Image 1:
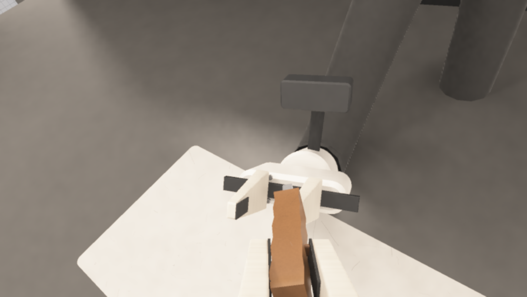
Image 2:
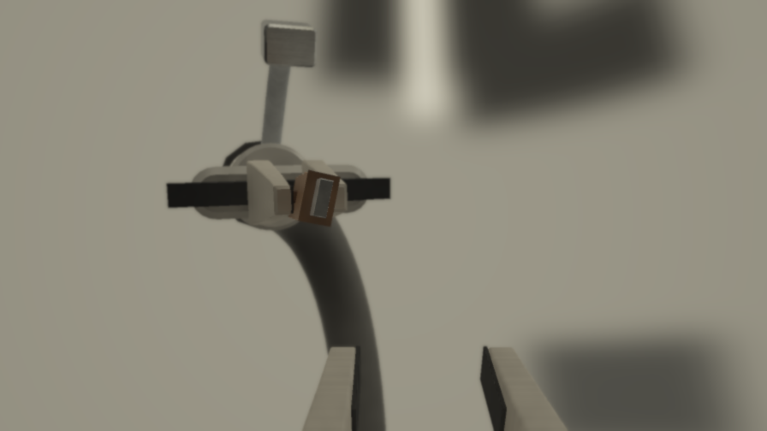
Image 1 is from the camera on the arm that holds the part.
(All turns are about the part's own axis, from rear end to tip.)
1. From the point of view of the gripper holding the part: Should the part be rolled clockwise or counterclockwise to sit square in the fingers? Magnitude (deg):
clockwise, 14 degrees
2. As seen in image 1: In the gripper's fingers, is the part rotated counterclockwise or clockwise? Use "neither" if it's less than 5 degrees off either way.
counterclockwise
